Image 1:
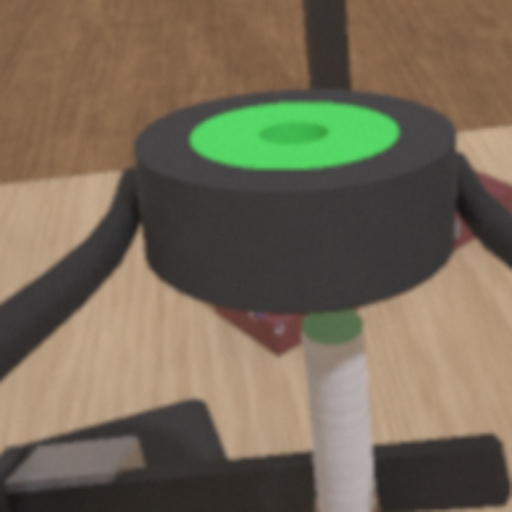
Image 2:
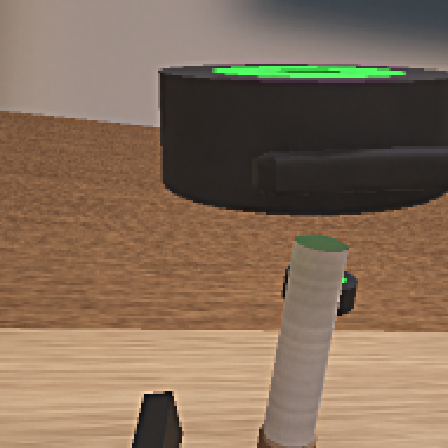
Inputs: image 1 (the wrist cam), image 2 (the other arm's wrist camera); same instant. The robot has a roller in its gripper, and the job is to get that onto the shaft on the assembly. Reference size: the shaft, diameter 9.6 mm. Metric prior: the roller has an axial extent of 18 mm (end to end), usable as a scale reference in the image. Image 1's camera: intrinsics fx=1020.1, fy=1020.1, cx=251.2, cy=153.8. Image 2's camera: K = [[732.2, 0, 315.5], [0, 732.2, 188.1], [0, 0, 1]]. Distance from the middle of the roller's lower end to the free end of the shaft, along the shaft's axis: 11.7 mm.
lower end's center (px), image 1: (298, 243)
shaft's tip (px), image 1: (332, 325)
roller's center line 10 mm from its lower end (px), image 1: (296, 182)
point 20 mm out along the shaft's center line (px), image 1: (323, 213)
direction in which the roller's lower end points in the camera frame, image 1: [0.05, 0.94, 0.33]
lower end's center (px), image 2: (308, 181)
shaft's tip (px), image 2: (321, 242)
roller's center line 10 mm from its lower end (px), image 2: (308, 120)
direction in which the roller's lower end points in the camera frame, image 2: [-0.01, 0.98, 0.21]
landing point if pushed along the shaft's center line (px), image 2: (296, 248)
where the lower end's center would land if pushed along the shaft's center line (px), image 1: (304, 305)
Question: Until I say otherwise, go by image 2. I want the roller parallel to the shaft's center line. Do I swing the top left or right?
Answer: right
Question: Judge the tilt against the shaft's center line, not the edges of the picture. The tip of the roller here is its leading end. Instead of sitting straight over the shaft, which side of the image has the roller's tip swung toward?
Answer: Right
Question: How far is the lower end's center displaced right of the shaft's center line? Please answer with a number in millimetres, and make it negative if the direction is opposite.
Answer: -4
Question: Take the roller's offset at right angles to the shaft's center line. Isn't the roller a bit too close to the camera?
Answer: Yes
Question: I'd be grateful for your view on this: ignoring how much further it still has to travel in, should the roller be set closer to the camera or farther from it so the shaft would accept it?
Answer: farther
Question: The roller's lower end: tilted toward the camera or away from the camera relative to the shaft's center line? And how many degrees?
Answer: 0°
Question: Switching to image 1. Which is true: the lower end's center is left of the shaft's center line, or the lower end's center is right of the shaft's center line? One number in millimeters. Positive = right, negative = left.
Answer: -4
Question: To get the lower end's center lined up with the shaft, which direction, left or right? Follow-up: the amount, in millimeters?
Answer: 4 mm right
